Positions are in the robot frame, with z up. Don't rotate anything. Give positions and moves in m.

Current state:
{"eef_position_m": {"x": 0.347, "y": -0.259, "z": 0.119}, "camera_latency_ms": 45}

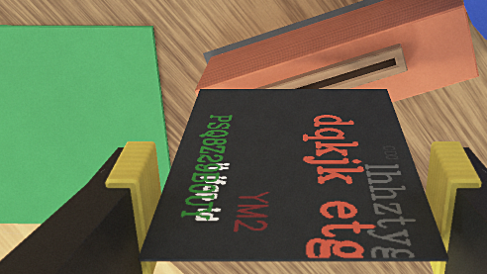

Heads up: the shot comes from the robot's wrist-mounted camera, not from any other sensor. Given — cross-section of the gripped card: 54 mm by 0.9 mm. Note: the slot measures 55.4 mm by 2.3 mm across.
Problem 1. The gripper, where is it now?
{"x": 0.347, "y": -0.259, "z": 0.119}
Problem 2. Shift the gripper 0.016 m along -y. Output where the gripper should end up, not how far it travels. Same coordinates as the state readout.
{"x": 0.347, "y": -0.275, "z": 0.119}
